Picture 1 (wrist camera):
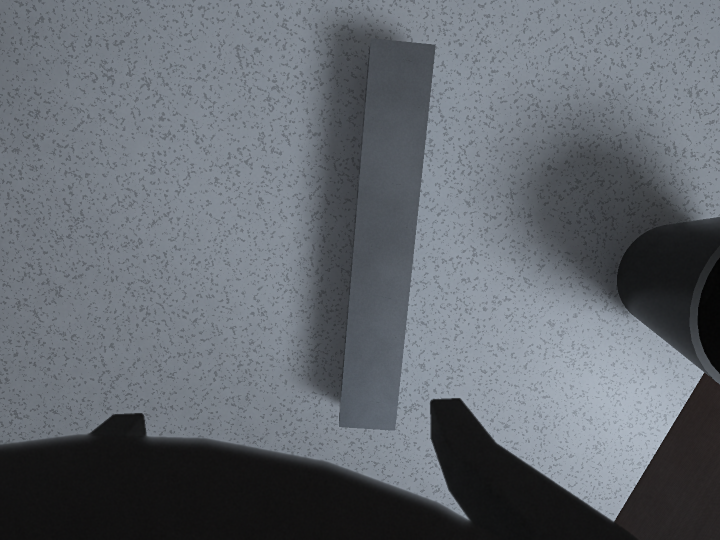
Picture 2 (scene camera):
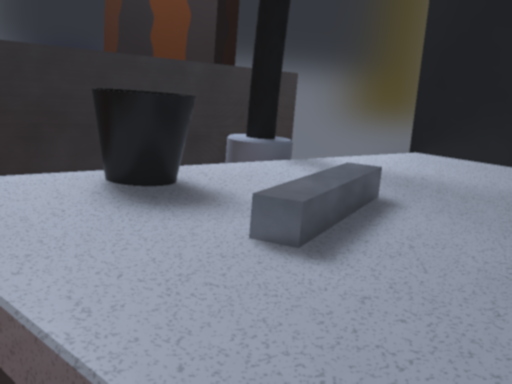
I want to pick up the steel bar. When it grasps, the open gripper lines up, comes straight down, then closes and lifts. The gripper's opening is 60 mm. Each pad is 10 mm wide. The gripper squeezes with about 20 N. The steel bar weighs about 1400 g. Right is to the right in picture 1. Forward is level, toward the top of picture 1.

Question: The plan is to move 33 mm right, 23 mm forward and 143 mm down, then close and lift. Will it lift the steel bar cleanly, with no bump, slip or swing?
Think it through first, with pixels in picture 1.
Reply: Open fingertips: (329, 245) and (446, 240)
Their height above the table: 30 mm
Way in: clear.
Between the pads: nothing. They close 3 mm short of it.
Answer: No
